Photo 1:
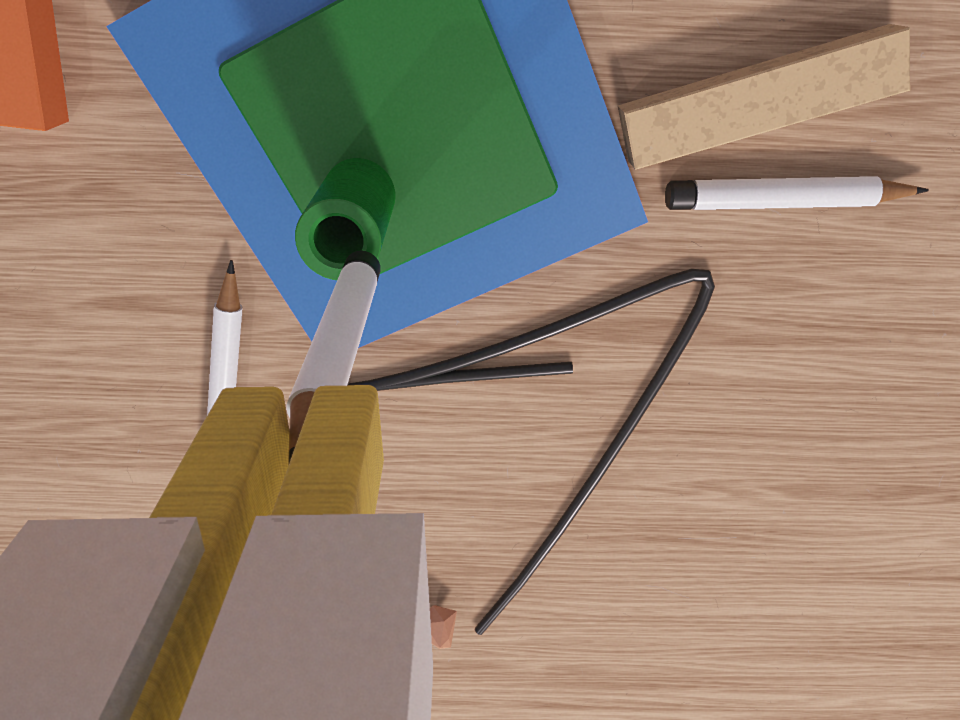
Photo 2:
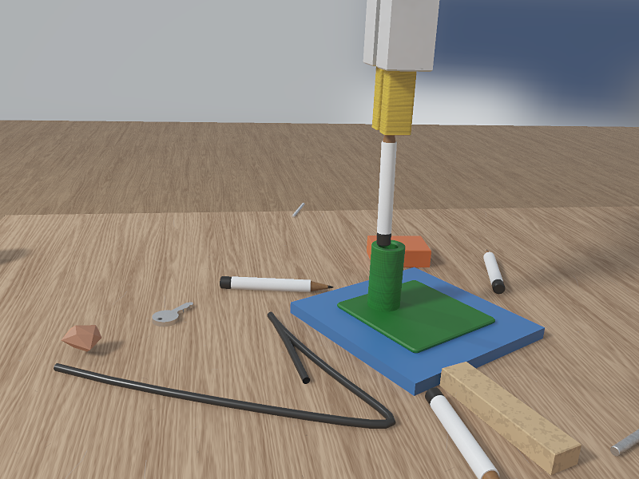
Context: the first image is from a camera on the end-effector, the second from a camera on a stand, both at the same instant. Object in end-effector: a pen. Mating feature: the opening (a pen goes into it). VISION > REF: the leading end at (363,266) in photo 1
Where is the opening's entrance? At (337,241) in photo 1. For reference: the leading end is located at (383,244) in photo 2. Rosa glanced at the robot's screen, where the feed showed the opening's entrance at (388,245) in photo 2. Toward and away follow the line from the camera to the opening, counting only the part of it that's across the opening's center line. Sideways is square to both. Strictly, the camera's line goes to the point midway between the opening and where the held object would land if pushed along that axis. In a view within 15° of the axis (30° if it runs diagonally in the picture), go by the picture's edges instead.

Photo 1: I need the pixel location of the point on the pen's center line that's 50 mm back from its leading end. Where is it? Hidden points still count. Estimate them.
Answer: (333,351)
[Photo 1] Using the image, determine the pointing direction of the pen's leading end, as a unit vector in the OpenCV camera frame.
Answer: [0.00, -0.50, 0.87]
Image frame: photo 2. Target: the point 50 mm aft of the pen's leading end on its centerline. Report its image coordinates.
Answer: (387,176)
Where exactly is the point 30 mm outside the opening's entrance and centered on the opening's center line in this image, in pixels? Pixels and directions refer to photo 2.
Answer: (391,205)
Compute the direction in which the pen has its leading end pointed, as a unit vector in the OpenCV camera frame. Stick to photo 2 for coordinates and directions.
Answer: [-0.02, 0.94, 0.34]
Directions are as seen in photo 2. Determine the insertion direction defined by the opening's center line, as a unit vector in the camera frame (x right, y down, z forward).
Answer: [-0.04, 0.94, 0.34]
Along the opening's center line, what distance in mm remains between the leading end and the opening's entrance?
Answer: 3.4 mm
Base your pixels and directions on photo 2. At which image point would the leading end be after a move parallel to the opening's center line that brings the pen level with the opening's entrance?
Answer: (383,248)
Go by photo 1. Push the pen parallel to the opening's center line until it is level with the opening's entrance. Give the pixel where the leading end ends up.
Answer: (364,262)
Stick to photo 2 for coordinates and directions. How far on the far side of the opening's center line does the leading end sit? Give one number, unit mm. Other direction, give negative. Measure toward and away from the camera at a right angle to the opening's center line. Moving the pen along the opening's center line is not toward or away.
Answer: -8.8
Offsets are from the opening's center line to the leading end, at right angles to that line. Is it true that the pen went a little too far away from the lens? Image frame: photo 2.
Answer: No
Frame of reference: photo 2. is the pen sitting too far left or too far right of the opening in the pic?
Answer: too far left
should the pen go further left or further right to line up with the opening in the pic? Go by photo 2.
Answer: further right
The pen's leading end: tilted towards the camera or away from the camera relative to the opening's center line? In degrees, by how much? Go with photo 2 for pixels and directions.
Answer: 0°
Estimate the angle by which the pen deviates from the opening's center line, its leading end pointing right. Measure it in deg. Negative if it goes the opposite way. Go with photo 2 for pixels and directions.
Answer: 1
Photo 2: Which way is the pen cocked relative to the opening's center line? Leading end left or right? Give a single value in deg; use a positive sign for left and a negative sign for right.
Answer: -1
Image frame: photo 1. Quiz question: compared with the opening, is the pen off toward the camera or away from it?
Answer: Away from it
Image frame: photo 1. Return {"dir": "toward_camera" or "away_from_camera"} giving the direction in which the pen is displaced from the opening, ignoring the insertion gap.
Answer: {"dir": "away_from_camera"}
